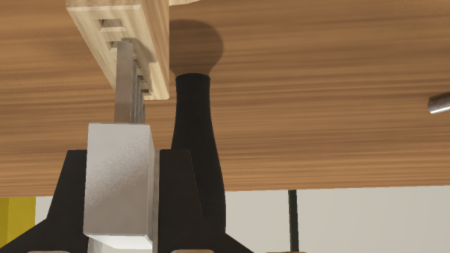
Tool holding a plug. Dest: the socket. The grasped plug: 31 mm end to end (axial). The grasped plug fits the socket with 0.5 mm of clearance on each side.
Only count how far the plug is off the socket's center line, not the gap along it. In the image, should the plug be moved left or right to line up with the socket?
Left

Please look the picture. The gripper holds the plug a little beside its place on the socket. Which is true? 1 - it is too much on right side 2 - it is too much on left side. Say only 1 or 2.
1

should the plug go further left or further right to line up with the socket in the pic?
further left

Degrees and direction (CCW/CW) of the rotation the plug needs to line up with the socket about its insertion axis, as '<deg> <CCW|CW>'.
4 CCW

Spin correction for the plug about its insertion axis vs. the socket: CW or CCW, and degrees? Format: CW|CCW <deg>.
CCW 4

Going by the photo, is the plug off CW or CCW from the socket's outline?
It's off 4° CW.

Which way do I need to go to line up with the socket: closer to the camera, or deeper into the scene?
Closer to the camera.

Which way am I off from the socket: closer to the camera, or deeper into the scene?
Deeper into the scene.

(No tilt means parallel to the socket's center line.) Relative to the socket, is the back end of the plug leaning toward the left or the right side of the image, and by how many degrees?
Toward the left side, 2 degrees

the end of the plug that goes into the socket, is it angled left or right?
right
